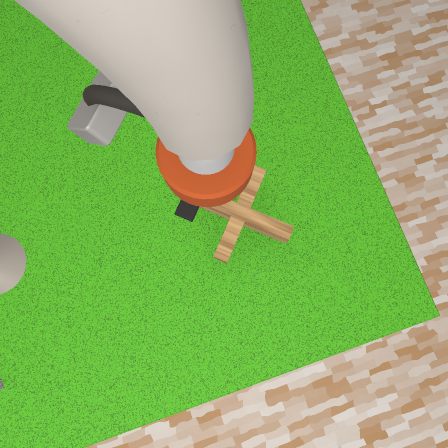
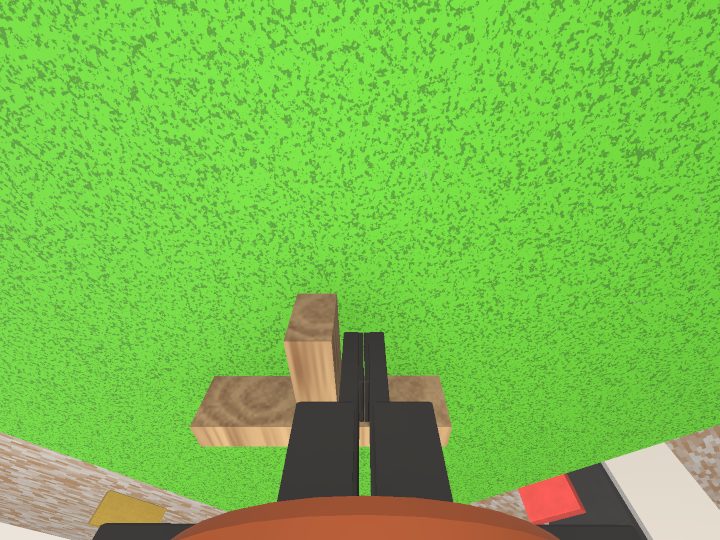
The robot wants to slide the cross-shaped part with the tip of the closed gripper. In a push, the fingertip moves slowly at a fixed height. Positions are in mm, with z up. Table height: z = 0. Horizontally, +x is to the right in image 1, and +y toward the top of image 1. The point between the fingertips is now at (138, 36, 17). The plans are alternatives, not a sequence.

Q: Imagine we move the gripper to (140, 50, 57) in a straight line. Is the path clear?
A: Yes

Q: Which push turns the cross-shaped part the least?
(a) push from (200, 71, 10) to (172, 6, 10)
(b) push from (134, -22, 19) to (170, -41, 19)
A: (a)

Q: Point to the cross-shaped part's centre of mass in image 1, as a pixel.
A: (240, 214)

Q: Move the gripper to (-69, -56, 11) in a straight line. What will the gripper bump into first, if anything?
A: The cross-shaped part

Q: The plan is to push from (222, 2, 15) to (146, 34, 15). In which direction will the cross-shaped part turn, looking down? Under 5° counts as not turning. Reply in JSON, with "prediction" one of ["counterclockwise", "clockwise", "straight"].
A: {"prediction": "counterclockwise"}

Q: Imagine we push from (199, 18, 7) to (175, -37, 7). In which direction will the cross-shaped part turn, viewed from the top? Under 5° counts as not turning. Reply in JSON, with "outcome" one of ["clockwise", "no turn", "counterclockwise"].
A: {"outcome": "clockwise"}

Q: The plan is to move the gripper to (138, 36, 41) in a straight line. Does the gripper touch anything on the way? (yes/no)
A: no

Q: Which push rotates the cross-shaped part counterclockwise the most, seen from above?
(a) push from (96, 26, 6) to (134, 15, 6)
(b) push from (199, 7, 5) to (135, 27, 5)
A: (b)

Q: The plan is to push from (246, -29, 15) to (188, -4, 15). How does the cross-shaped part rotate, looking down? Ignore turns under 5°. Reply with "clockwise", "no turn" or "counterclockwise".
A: no turn

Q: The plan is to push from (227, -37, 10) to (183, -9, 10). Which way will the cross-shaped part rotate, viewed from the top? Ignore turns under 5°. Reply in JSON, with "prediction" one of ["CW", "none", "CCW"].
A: {"prediction": "CCW"}

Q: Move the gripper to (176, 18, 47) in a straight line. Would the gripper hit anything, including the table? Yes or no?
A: No

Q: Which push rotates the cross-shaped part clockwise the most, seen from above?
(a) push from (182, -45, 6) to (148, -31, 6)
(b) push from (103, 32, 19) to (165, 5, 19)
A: (a)
